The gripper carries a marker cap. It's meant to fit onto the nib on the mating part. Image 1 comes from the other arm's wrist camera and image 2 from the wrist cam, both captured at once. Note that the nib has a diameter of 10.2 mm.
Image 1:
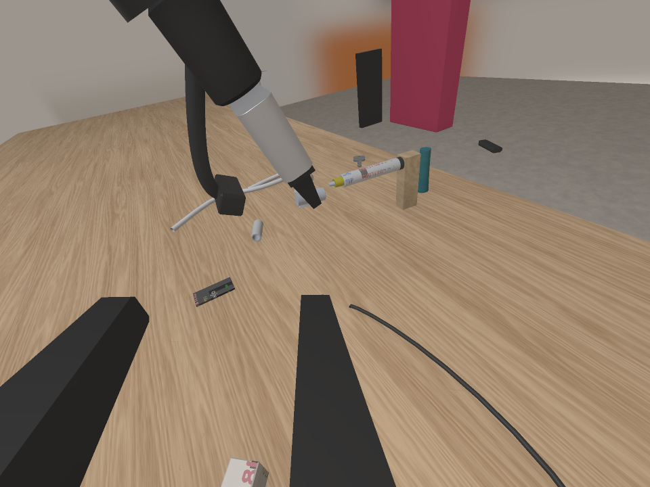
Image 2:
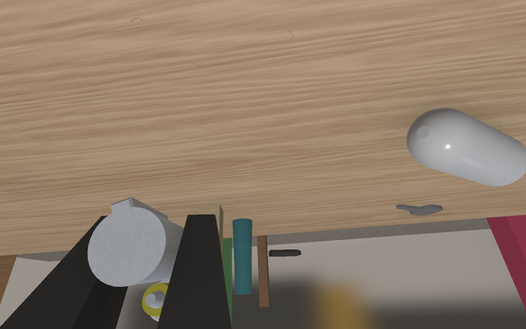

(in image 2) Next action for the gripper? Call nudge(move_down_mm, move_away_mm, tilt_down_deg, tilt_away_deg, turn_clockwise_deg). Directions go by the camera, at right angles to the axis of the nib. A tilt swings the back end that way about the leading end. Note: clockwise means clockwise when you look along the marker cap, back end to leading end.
nudge(13.6, 4.2, -6, 1, 0)
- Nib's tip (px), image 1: [329, 184]
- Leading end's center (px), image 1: [323, 193]
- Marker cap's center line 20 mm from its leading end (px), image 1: [306, 197]
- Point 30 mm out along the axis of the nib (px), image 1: [302, 193]
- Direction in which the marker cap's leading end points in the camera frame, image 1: [0.92, -0.25, 0.30]
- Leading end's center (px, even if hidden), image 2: [175, 251]
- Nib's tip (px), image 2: [150, 299]
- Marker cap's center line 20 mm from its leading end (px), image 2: [149, 248]
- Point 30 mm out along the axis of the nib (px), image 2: [92, 300]
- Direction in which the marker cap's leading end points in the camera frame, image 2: [-0.02, 0.35, 0.94]
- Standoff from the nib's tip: 5.0 mm
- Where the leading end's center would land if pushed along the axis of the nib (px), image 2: [180, 254]
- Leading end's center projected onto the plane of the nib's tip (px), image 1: [327, 192]

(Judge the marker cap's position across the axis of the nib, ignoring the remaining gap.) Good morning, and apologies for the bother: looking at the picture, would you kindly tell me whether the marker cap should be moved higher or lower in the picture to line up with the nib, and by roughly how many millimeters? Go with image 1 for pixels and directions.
Higher, by 7.2 mm

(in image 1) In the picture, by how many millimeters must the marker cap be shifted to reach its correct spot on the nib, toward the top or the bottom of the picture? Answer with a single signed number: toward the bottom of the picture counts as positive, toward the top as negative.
-7.2 mm
